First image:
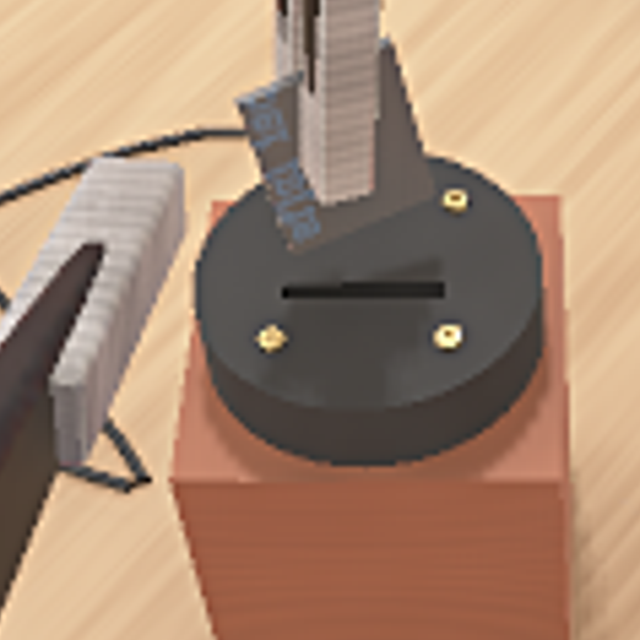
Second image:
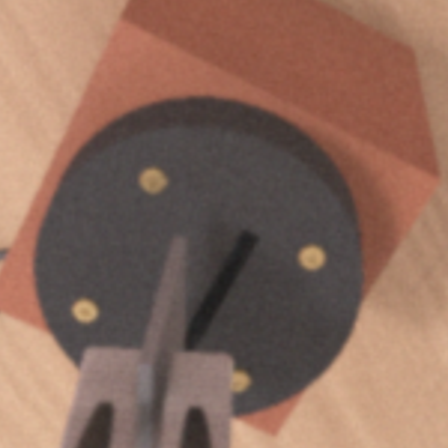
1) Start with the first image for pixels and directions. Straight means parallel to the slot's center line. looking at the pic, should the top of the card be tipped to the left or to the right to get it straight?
right
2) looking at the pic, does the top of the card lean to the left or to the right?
left
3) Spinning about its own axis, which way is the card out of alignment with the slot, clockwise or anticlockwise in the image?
It's out anticlockwise.
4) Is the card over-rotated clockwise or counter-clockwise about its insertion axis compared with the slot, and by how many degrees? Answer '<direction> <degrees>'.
counter-clockwise 24
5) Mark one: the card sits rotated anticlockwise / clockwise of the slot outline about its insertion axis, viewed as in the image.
anticlockwise
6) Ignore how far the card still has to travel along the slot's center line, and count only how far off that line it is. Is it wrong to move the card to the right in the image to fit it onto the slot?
Yes
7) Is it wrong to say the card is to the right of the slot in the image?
No
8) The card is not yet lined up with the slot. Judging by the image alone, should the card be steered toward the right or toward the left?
Toward the left
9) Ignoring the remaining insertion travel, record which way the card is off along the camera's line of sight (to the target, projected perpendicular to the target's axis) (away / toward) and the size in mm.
Away, 6.2 mm
